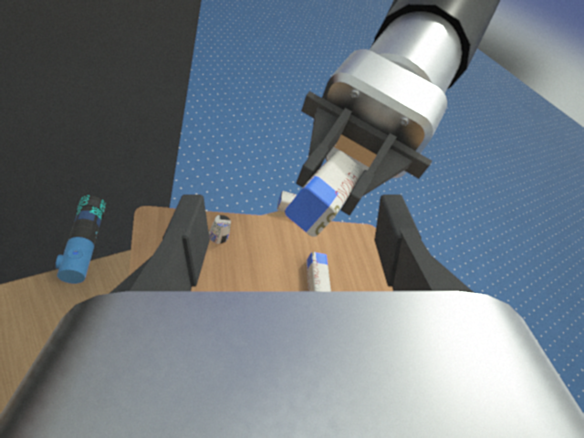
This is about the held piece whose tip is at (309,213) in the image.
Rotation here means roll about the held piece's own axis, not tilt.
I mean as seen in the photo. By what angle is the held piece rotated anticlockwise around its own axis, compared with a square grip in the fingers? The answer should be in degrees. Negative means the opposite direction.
-10

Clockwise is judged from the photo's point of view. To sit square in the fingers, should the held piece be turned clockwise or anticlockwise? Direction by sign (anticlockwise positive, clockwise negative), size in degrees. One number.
10

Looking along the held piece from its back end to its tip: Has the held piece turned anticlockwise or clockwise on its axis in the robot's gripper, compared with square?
Anticlockwise
